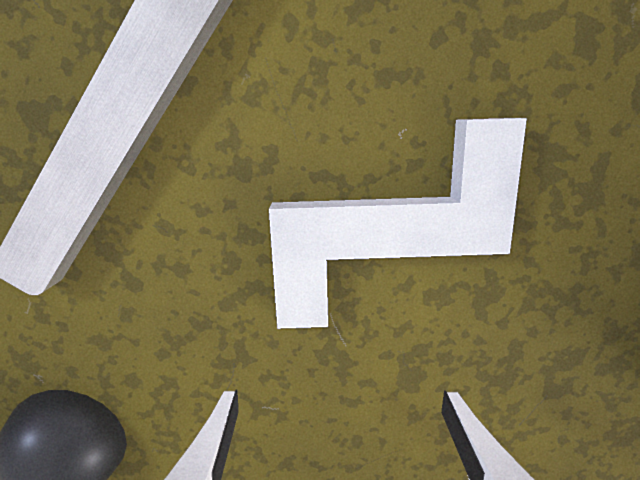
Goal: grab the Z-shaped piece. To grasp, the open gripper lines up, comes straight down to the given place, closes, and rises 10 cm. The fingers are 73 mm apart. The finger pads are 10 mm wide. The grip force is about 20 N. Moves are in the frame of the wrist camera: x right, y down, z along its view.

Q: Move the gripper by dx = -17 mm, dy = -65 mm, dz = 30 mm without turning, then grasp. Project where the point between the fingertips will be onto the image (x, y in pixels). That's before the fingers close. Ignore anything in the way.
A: [297, 223]

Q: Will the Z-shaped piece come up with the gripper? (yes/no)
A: no
